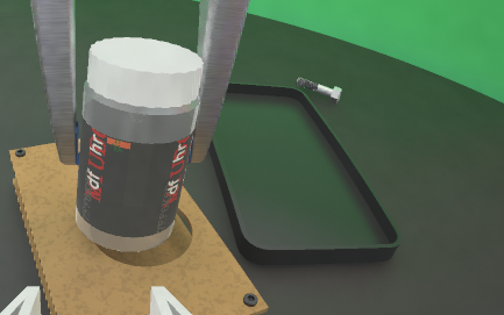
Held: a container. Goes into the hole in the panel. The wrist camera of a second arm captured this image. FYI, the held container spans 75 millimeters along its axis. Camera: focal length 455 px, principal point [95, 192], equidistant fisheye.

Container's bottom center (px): [124, 222]
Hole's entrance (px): [141, 228]
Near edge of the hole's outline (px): [139, 266]
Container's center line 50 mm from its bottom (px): [138, 116]
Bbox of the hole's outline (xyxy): [90, 195, 192, 266]
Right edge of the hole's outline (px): [192, 232]
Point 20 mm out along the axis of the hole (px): [145, 192]
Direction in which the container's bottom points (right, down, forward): [-0.07, 0.81, 0.58]
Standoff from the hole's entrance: 1.9 mm
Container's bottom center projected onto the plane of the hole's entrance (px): [123, 225]
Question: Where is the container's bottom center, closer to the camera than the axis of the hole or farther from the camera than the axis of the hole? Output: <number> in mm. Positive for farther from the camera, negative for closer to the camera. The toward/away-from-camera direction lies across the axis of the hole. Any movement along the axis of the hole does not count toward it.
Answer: 1.0
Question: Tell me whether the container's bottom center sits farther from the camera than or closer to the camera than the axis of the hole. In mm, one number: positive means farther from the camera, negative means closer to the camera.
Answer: 1.0
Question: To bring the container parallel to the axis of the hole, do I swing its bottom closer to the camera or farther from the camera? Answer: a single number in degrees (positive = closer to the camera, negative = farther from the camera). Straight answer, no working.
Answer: -4
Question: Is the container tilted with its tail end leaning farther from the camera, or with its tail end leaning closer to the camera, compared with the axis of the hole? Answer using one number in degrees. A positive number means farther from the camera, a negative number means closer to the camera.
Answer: 4
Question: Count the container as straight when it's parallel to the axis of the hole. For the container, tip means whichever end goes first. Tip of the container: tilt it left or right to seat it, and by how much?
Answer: Right by 4°
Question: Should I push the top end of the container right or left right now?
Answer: Left
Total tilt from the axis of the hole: 5 degrees
